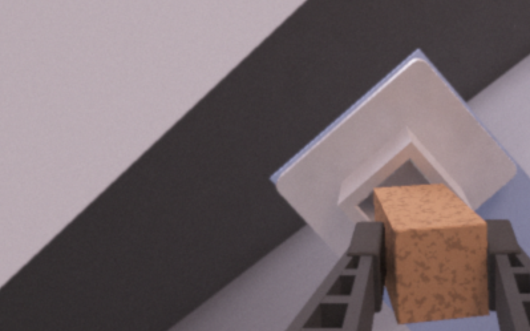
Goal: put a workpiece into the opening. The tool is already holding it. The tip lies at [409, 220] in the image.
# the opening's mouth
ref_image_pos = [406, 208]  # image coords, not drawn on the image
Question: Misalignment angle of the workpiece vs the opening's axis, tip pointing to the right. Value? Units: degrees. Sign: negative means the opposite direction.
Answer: -6.1
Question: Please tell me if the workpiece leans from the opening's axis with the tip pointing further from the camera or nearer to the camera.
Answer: Further
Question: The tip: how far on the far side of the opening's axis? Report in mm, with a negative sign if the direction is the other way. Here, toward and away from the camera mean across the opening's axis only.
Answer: 0.9
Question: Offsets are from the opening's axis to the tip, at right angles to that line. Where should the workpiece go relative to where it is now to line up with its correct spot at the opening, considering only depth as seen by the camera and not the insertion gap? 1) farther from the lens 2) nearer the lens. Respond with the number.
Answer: 2
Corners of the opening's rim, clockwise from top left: [357, 206], [409, 160], [454, 211], [402, 256]
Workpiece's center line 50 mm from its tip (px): [439, 268]
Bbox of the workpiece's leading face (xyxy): [374, 184, 444, 256]
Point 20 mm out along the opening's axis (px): [409, 227]
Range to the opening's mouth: 22.0 cm
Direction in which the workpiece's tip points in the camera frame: [-0.14, -0.02, 0.99]
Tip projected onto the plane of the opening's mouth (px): [407, 211]
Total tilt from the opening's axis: 6.9°
